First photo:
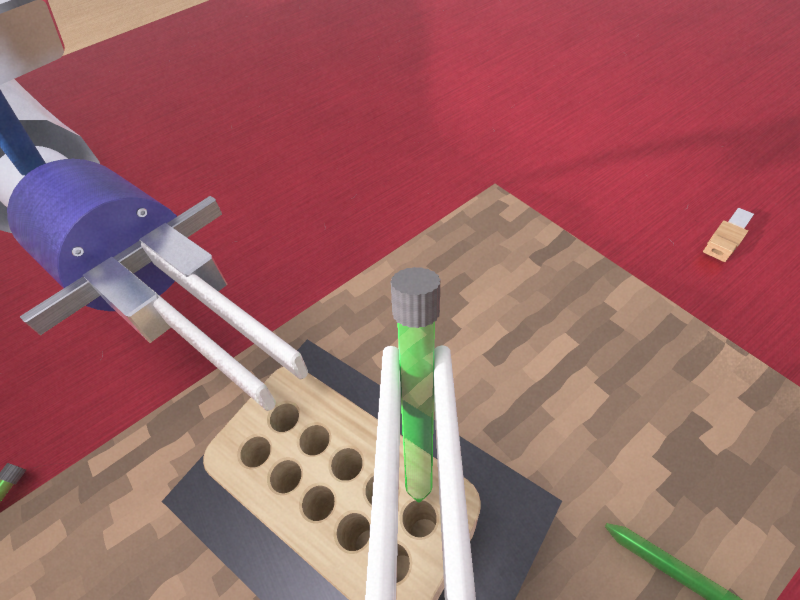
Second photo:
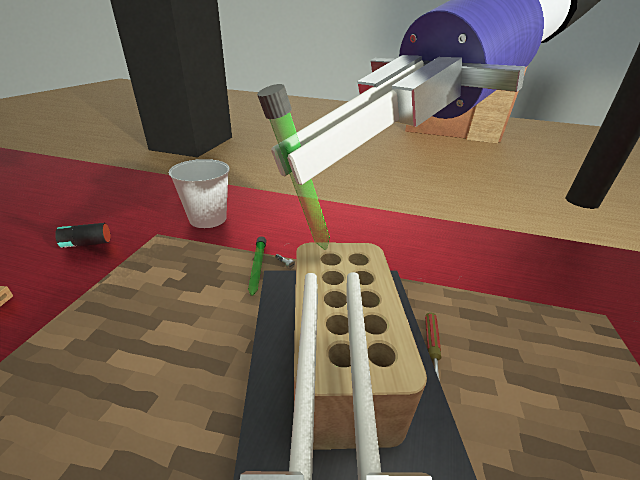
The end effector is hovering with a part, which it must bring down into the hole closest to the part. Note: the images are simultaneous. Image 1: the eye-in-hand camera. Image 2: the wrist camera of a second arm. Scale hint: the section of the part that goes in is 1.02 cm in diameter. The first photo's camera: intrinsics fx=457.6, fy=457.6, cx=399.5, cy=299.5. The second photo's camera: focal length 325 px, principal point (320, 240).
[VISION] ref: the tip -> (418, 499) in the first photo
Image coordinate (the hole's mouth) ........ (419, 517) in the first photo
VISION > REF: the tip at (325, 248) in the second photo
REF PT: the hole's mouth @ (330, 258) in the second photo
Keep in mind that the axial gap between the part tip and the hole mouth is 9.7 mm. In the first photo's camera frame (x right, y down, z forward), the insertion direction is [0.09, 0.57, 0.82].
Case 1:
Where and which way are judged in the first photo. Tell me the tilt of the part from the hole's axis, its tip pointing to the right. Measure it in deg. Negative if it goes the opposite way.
-3

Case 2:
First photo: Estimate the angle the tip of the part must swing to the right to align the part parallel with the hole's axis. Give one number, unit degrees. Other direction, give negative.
3

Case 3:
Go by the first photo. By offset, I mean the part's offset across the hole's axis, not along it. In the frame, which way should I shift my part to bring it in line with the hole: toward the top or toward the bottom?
bottom

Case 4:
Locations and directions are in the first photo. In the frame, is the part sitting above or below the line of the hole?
Above

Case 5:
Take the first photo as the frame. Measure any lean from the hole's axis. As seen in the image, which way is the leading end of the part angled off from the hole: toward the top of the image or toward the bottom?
bottom

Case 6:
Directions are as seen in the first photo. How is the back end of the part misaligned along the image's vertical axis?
Tilted up
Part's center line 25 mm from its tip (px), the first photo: (418, 460)
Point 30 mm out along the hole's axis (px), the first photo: (414, 502)
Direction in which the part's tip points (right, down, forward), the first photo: [0.03, 0.81, 0.59]
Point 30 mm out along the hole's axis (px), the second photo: (333, 219)
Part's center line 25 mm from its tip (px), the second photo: (315, 219)
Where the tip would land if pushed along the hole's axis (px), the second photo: (324, 260)
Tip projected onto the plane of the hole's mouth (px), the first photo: (420, 504)
